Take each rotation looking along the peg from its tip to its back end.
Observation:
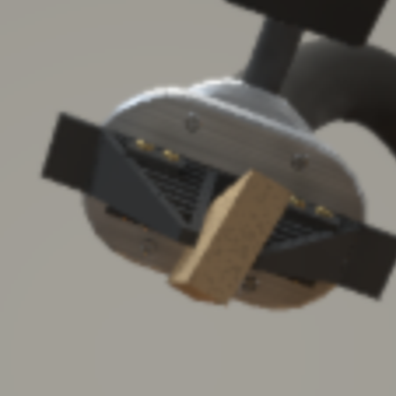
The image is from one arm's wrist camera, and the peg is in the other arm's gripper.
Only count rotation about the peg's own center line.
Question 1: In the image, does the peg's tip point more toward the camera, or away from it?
Toward
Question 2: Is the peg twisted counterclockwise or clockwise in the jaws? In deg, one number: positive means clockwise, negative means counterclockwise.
10.6
